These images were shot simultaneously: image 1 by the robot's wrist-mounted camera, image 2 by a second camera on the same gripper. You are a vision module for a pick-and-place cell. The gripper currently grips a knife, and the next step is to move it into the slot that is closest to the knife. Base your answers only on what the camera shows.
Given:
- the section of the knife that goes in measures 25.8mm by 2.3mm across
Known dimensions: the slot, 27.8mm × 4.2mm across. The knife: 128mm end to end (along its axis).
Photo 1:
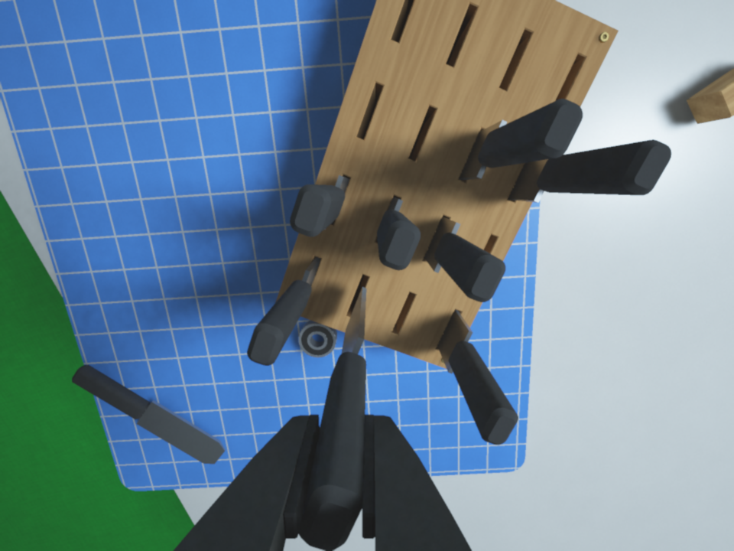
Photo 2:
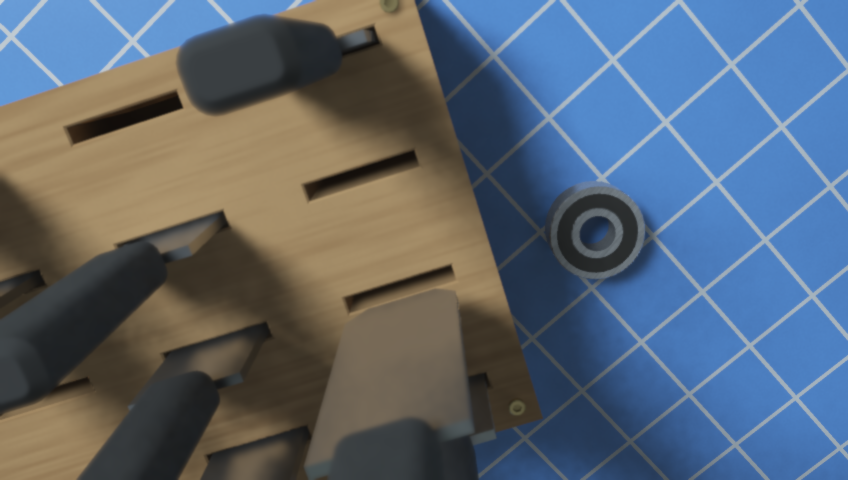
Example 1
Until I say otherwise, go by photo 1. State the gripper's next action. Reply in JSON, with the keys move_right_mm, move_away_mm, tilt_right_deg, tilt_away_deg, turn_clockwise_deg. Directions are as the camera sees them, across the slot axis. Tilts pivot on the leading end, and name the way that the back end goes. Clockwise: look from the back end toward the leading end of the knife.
{"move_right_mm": -0.1, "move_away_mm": -0.9, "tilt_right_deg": 0, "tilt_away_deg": 0, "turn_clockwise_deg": 0}

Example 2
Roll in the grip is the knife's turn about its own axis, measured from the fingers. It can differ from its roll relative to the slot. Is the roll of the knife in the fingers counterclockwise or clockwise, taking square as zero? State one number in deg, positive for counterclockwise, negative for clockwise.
-21
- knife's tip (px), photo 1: (356, 304)
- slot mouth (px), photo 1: (357, 296)
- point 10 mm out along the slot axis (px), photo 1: (356, 302)
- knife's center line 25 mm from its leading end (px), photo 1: (354, 321)
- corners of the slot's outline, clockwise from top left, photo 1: (362, 274), (369, 276), (352, 318), (345, 316)
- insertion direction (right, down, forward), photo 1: [0.00, -0.25, 0.97]
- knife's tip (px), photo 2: (402, 300)
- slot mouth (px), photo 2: (400, 289)
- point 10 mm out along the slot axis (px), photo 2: (399, 302)
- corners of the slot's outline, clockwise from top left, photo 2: (344, 298), (451, 265), (456, 281), (349, 313)
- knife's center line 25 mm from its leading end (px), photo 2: (398, 339)
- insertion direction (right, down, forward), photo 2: [-0.01, -0.25, 0.97]
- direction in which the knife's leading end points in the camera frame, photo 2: [0.00, -0.25, 0.97]
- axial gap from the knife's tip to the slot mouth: 10.4 mm
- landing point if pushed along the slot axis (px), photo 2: (403, 287)
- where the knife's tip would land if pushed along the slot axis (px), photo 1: (357, 298)

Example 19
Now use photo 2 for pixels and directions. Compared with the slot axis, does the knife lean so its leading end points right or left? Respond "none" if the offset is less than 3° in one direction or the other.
none
